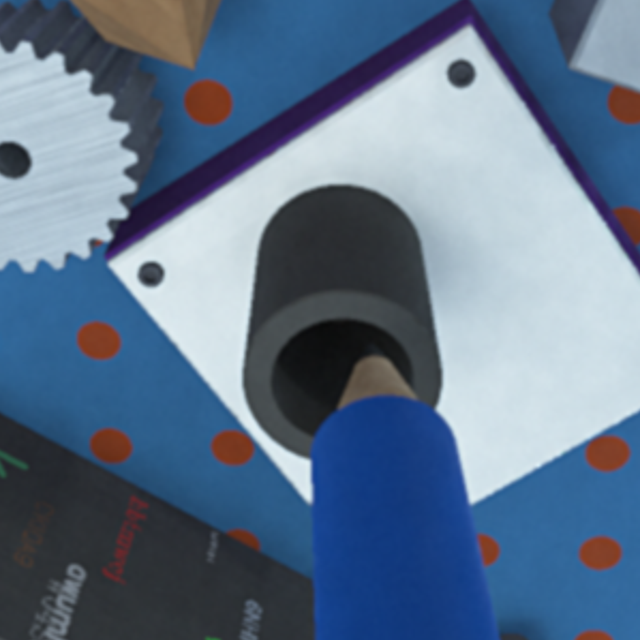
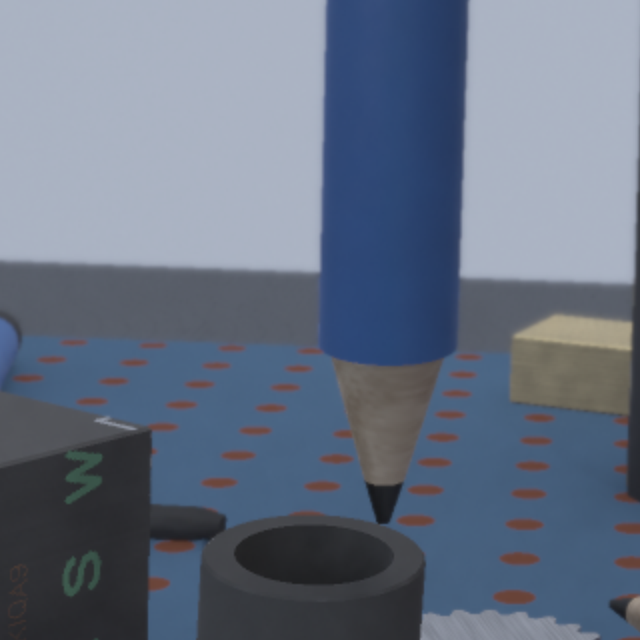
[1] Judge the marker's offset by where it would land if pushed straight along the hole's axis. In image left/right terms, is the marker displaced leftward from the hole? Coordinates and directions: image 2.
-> No
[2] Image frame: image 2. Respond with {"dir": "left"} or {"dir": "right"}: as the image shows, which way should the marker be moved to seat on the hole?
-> {"dir": "left"}
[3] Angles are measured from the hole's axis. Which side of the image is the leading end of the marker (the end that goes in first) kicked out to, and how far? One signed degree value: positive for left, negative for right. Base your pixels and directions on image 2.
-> -2°
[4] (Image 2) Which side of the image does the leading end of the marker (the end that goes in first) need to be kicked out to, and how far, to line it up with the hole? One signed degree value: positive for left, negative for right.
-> 2°
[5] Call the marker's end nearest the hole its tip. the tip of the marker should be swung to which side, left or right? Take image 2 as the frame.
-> left
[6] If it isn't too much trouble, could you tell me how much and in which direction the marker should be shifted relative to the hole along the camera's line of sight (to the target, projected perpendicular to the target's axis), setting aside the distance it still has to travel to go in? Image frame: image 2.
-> 4.9 mm away from the camera
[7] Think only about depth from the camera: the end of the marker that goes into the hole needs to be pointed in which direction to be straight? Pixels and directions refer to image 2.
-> Toward the camera
